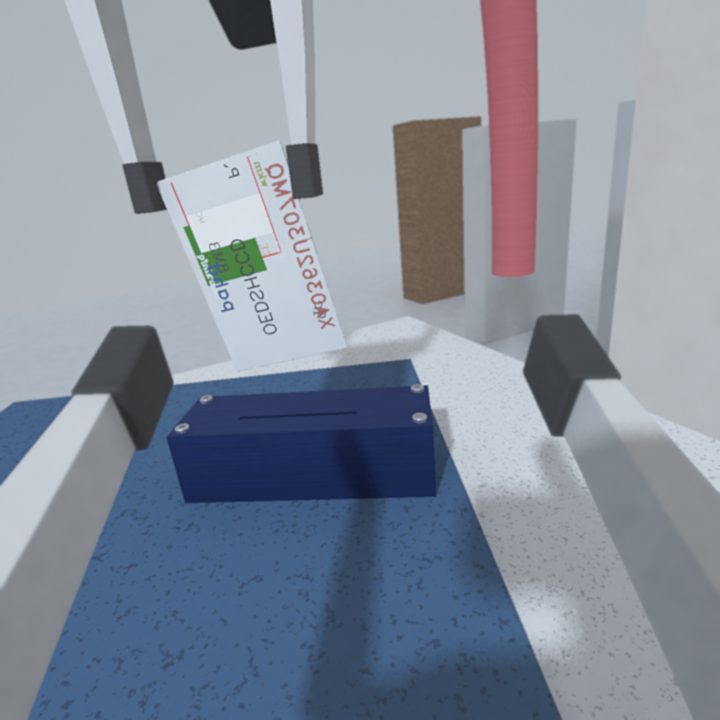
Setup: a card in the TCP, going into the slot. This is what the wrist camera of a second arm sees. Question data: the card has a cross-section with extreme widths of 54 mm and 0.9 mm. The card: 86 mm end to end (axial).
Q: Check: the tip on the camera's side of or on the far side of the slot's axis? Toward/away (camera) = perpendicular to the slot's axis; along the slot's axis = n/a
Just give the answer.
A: Far side
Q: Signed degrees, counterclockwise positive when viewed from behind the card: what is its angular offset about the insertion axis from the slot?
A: -3.9
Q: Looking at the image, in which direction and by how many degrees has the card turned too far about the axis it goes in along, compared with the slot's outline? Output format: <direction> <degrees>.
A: clockwise 3.9
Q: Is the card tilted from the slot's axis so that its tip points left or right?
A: Right
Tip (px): [290, 359]
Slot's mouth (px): [297, 415]
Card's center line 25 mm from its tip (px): [271, 308]
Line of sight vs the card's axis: 70.7 deg
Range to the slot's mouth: 22.5 cm
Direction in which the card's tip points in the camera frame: [0.28, 0.88, 0.38]
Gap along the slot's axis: 25.6 mm
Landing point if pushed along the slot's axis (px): [298, 410]
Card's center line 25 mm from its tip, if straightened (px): [282, 306]
